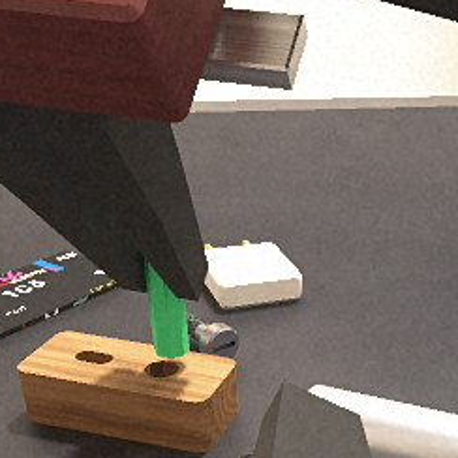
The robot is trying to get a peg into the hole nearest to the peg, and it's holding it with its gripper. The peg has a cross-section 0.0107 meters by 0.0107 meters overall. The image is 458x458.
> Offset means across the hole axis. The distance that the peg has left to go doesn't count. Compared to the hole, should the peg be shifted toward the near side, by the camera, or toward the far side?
Toward the near side, 2.4 mm.

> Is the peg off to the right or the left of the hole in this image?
The right
